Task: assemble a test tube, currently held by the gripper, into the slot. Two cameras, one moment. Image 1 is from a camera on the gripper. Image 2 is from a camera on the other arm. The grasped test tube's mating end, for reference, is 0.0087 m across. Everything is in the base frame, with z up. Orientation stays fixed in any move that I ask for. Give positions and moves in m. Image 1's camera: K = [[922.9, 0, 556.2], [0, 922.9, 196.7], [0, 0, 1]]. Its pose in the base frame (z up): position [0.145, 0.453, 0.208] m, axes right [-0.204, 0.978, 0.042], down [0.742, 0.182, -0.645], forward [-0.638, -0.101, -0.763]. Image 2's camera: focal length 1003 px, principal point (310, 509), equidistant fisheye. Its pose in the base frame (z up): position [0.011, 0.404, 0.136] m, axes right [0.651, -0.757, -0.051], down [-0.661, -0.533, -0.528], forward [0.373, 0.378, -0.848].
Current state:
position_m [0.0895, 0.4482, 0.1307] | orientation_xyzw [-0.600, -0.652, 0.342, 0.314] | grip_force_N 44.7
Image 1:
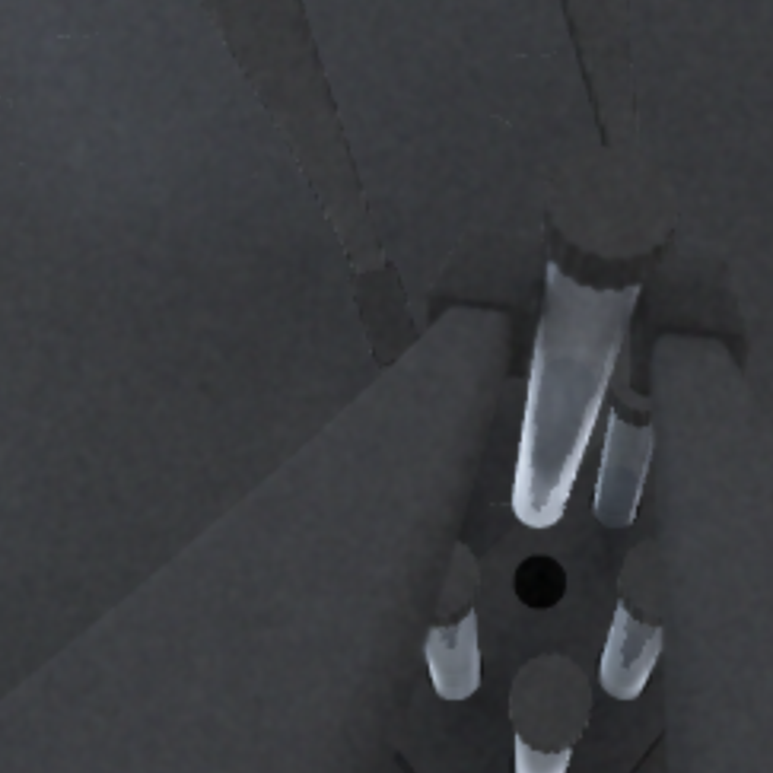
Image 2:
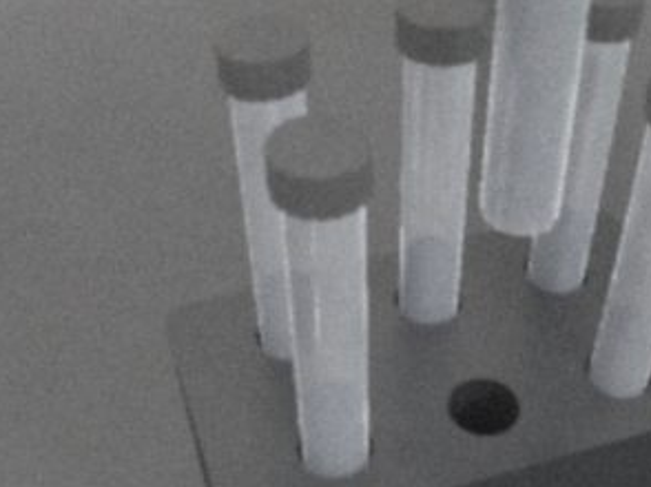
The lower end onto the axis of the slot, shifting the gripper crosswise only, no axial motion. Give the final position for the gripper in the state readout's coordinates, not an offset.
[0.0902, 0.4496, 0.1307]
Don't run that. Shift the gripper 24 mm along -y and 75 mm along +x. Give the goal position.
[0.1645, 0.4242, 0.1307]
